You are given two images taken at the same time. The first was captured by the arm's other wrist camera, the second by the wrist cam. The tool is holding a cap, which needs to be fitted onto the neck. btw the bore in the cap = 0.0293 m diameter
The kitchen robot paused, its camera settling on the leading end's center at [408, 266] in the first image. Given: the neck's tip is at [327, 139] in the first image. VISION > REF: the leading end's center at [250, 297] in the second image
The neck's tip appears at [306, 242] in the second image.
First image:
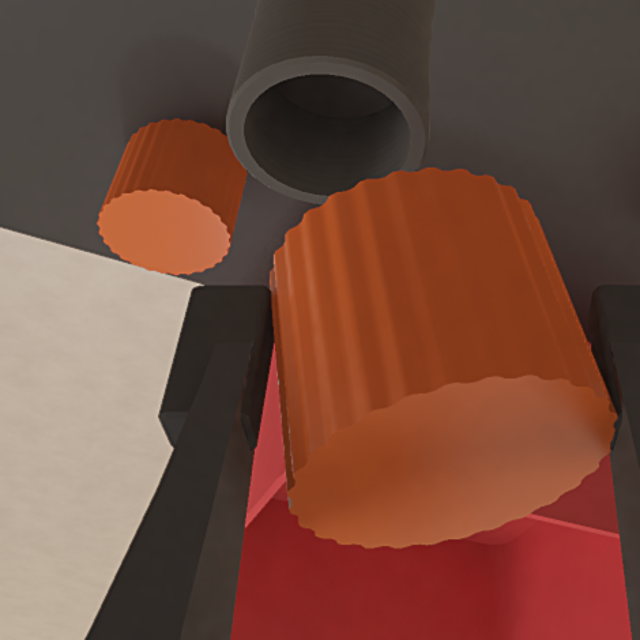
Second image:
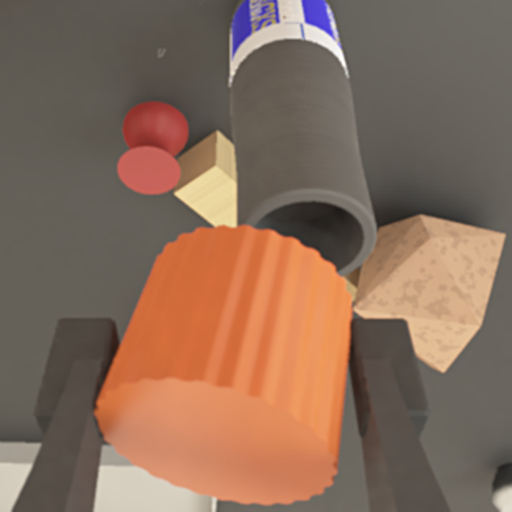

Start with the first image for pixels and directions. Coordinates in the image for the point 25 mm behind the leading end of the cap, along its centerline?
[453, 451]
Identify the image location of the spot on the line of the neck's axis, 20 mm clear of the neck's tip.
[311, 251]
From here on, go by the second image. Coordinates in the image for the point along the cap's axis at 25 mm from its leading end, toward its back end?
[216, 433]
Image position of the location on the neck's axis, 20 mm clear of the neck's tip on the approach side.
[315, 326]
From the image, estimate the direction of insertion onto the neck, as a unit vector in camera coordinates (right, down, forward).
[0.00, -0.68, 0.73]
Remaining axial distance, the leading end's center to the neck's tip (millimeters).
17.8 mm
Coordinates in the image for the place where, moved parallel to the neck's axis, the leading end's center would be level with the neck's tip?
[248, 223]
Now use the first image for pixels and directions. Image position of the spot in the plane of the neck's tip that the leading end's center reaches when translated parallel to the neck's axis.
[412, 166]
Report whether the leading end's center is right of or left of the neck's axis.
right
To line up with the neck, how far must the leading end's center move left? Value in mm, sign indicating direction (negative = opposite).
+12.2
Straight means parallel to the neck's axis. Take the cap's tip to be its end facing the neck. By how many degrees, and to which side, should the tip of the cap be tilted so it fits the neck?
12.2° to the right
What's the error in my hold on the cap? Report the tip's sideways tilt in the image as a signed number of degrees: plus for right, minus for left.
-12.2°
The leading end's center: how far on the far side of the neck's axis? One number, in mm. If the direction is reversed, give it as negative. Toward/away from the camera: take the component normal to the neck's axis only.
+4.1
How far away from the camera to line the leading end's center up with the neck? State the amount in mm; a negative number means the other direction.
-4.1
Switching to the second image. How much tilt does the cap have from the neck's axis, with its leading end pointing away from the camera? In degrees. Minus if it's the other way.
+1.5
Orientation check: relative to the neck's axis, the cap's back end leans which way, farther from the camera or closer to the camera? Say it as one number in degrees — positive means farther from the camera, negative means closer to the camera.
-1.5
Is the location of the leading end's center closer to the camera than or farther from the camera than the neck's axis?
closer
